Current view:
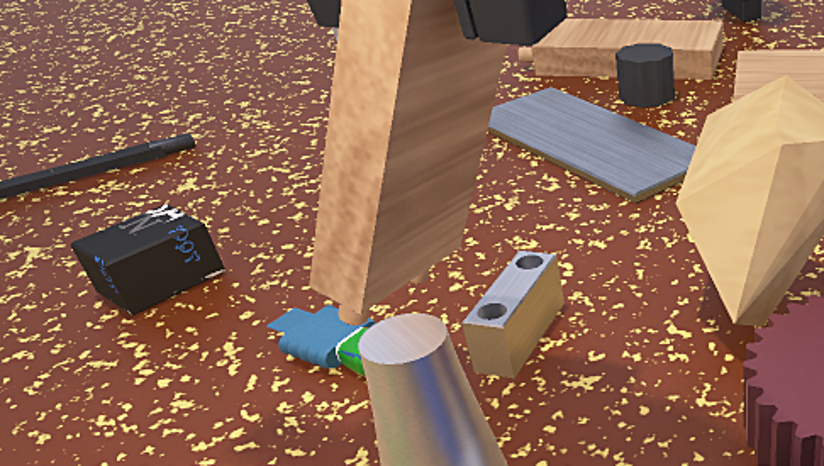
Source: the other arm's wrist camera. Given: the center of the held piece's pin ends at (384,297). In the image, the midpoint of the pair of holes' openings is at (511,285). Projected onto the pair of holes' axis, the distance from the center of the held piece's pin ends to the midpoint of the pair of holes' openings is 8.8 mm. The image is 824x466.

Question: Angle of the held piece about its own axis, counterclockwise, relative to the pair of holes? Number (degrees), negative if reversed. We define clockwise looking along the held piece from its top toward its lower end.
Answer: -5
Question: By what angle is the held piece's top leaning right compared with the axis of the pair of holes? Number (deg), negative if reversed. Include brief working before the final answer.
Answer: Lower end at (384,297)
50 mm back along its center line: (429,49)
If it were straight, that would be at (301,30)
The difference has a component of 121.0 px right
At about 6.55 px/mm, that's 121.0 / 6.55 = 18.5 mm
Its top leans asin(18.5 / 50) = 22° that way, so its lower end points left
Answer: 22
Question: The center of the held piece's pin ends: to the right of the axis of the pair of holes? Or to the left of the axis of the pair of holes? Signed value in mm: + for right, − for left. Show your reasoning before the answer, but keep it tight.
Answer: Lower end at (384,297), pair of holes at (511,285)
Gap along the axis ≈ 8.8 mm
Pushed straight in, it lands at (396,333)
Its miss has a component of 123.3 px left
Scale that way ≈ 4.94 px/mm
Offset = 123.3 / 4.94 = 25.0 mm
Answer: -25.0
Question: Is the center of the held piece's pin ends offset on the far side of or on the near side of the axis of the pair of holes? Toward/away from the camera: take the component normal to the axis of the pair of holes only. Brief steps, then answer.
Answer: Lower end at (384,297), pair of holes at (511,285)
Gap along the axis ≈ 8.8 mm
Pushed straight in, it lands at (396,333)
Its miss has a component of 23.5 px to the near side
Scale that way ≈ 2.59 px/mm
Offset = 23.5 / 2.59 = 9.1 mm
Answer: near side
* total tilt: 23°
